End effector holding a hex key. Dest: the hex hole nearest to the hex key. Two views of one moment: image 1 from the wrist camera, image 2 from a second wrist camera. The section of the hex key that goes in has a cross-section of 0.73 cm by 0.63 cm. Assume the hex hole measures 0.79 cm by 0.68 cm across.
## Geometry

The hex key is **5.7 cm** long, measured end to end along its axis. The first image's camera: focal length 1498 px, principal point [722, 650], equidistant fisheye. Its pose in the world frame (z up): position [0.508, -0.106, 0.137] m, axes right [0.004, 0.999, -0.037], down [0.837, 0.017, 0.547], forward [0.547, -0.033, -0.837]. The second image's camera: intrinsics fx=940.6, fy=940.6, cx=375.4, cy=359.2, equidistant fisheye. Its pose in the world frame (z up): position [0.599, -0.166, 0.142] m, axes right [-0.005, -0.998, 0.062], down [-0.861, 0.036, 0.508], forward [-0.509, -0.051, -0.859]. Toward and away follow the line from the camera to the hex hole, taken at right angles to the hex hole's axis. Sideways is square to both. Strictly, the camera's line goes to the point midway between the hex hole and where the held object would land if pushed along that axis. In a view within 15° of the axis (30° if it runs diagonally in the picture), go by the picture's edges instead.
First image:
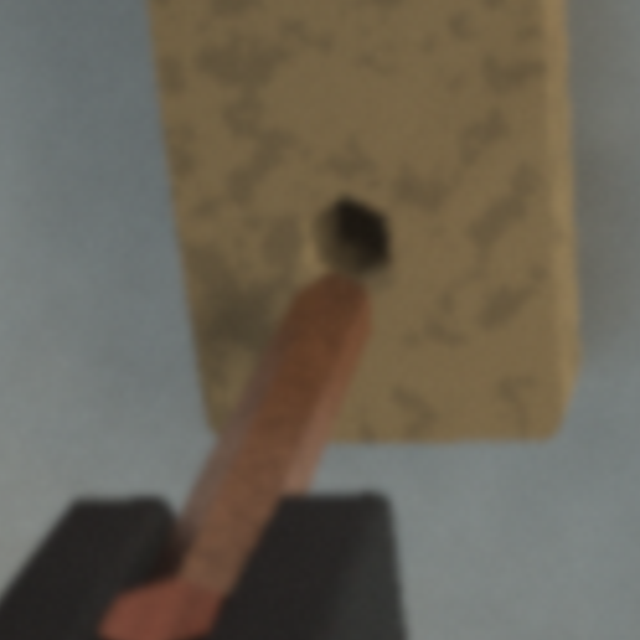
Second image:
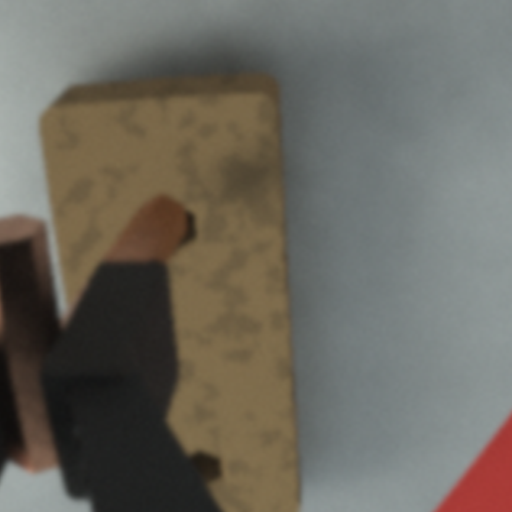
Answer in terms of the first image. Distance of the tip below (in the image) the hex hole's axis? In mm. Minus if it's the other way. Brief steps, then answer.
Tip at [336, 307], hex hole at [347, 241]
Gap along the axis ≈ 5.7 mm
Pushed straight in, it lands at [353, 285]
Its miss has a component of 44.7 px toward the bottom of the picture
Scale that way ≈ 10.61 px/mm
Offset = 44.7 / 10.61 = 4.2 mm
Answer: +4.2
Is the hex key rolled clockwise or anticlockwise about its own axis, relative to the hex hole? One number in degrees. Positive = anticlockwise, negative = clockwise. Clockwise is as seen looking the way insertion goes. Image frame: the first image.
-1
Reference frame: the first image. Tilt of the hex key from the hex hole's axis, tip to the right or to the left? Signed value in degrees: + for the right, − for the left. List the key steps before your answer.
Tip at [336, 307]
30 mm back along its center line: [259, 471]
If it were straight, that would be at [222, 460]
The difference has a component of 34.3 px to the right
At about 13.45 px/mm, that's 34.3 / 13.45 = 2.6 mm
Its tail end leans asin(2.6 / 30) = 5° that way, so its tip points to the left
Answer: -5
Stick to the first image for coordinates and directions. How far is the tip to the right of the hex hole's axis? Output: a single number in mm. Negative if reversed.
+0.1
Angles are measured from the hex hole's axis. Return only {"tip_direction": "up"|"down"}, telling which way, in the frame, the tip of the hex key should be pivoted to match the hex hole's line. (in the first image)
{"tip_direction": "down"}
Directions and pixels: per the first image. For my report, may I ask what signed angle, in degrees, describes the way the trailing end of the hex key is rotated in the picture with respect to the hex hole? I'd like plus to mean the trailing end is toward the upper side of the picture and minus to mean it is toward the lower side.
-2°
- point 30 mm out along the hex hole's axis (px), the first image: [238, 371]
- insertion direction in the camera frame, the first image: [0.04, -0.55, 0.84]
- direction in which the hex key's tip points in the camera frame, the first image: [-0.05, -0.57, 0.82]
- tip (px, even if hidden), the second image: [164, 216]
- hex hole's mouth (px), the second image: [173, 228]
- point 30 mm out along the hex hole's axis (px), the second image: [141, 324]
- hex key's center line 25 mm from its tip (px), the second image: [117, 290]
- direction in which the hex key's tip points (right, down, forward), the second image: [0.02, -0.48, 0.88]
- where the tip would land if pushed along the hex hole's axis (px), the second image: [170, 201]
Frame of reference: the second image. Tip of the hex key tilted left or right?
Right
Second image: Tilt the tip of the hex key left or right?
Left
